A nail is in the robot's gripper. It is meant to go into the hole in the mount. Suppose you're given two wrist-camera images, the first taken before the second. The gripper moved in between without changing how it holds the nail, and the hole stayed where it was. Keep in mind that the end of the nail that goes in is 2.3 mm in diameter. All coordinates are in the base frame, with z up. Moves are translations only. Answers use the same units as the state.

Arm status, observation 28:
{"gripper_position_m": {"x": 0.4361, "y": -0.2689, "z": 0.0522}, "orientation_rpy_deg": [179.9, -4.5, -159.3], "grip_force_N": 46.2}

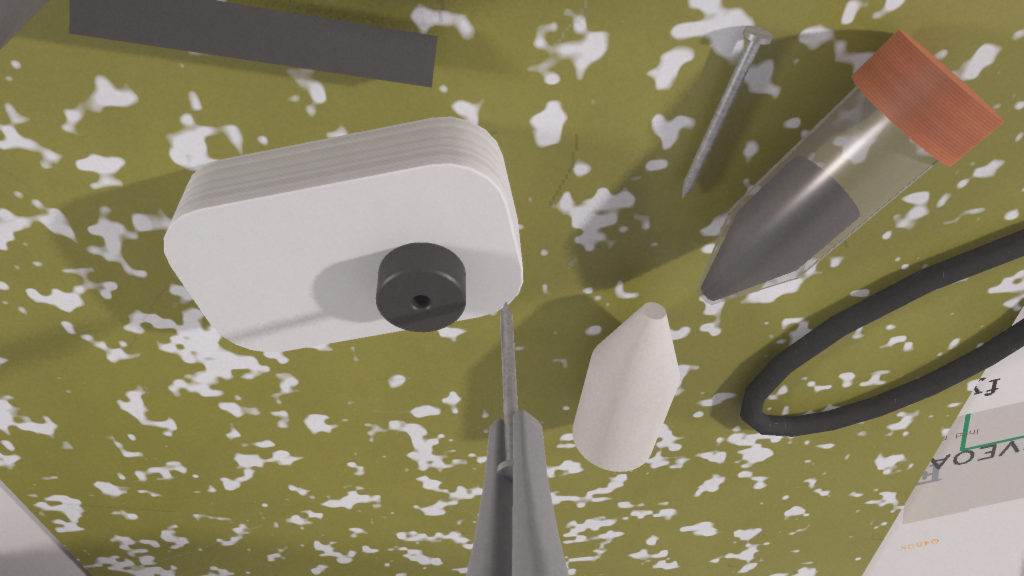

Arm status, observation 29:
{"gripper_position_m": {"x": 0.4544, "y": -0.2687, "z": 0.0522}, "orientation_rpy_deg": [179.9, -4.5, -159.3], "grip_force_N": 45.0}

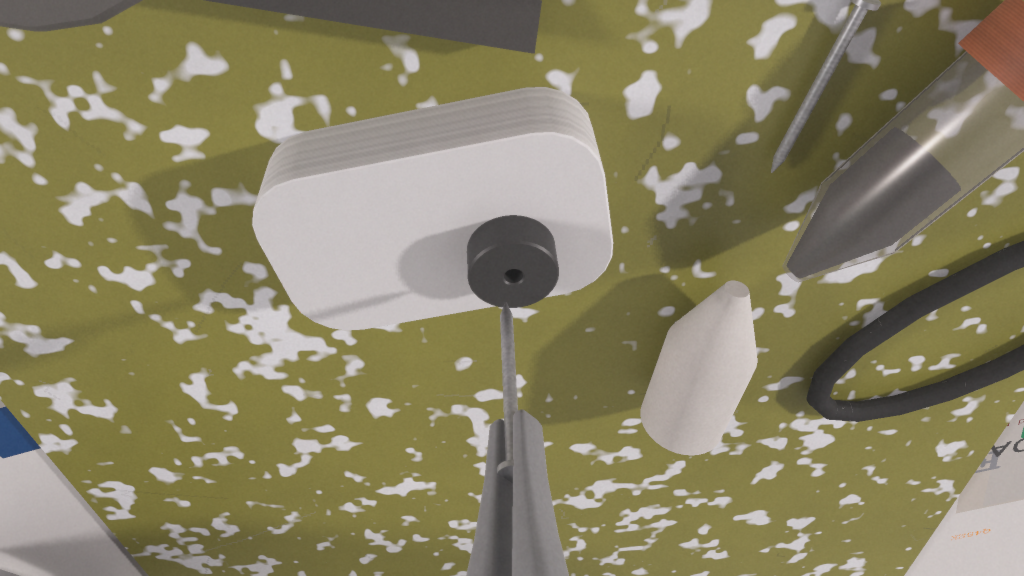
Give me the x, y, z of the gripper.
{"x": 0.4544, "y": -0.2687, "z": 0.0522}

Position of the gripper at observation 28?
{"x": 0.4361, "y": -0.2689, "z": 0.0522}

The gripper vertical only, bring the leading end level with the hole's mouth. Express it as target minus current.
{"x": 0.0000, "y": 0.0000, "z": -0.0022}

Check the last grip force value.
45.0 N
